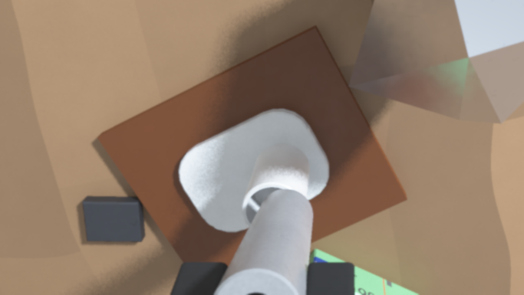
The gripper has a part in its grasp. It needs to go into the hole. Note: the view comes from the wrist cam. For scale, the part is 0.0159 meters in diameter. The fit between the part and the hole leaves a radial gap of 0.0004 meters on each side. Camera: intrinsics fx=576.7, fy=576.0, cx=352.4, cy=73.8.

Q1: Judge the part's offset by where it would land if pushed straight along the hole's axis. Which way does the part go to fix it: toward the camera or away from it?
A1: Away from the camera, 4 mm.
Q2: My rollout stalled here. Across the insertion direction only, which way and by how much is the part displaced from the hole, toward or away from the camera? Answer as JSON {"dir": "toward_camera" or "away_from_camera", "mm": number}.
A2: {"dir": "toward_camera", "mm": 4}
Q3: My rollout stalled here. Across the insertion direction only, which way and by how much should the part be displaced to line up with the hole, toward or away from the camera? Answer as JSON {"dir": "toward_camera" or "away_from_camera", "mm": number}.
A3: {"dir": "away_from_camera", "mm": 4}
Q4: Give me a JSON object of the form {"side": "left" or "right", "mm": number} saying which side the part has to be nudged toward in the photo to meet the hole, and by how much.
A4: {"side": "left", "mm": 4}
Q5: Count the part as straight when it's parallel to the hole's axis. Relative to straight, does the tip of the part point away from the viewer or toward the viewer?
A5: away
